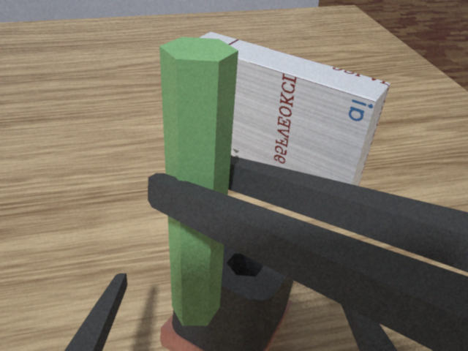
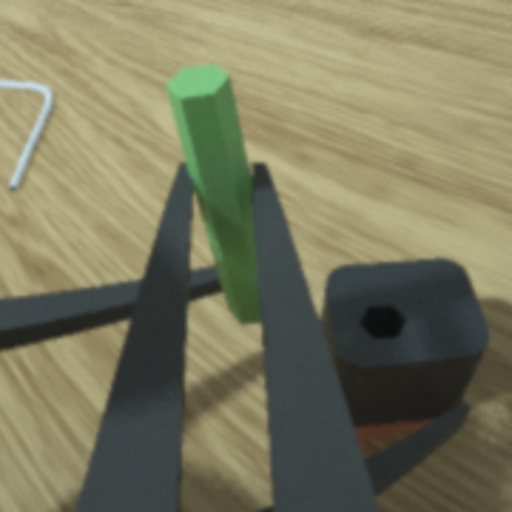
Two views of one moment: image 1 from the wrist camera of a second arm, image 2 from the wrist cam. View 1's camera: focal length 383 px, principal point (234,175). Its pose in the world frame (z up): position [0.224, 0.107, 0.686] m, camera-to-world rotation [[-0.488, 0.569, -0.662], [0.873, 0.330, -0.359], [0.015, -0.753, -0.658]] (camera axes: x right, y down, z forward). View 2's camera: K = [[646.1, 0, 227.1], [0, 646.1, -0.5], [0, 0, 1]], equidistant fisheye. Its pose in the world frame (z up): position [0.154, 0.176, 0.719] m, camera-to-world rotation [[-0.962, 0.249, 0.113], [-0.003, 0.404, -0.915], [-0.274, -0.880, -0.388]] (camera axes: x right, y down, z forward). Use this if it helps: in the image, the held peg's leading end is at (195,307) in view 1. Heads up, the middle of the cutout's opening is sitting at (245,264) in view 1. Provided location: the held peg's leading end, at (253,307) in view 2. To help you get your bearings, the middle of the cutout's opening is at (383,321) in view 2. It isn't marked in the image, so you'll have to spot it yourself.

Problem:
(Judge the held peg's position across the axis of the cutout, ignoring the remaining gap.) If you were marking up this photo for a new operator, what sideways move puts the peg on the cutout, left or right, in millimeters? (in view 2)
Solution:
Right, 33 mm
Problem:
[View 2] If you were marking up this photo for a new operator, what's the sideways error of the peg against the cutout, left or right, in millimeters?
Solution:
Left, 33 mm
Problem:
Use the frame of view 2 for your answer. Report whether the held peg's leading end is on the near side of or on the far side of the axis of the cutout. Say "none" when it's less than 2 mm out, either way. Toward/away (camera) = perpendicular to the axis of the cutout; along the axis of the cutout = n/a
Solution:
near side
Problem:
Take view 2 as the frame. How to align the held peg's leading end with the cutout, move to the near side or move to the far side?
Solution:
far side
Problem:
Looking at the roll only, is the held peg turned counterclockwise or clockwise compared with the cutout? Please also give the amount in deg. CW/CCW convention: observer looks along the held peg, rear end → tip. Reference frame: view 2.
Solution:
counterclockwise, 1°
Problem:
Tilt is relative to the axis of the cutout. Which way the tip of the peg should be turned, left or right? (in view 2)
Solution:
It should be turned to the left.
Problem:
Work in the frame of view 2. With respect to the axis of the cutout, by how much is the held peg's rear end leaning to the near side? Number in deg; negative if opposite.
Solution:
+2
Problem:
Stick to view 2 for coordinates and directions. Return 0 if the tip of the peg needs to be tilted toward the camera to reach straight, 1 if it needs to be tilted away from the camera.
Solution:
0
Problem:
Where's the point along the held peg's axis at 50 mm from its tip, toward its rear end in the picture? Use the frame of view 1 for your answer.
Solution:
(198,139)
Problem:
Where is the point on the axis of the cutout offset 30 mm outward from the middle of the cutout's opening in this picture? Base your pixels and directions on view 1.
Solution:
(260,188)
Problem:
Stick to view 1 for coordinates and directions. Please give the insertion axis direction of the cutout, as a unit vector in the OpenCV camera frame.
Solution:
[-0.15, 0.88, 0.46]
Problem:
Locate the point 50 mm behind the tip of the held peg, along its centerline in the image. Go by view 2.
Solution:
(214,150)
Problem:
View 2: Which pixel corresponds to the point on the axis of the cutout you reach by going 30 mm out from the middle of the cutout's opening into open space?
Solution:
(402,242)
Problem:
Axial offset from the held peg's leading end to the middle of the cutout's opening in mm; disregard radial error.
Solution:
10 mm
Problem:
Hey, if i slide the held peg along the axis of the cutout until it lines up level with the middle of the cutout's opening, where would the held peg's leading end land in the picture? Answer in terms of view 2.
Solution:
(252,330)
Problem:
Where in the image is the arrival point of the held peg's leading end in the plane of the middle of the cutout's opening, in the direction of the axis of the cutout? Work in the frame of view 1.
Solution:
(192,333)
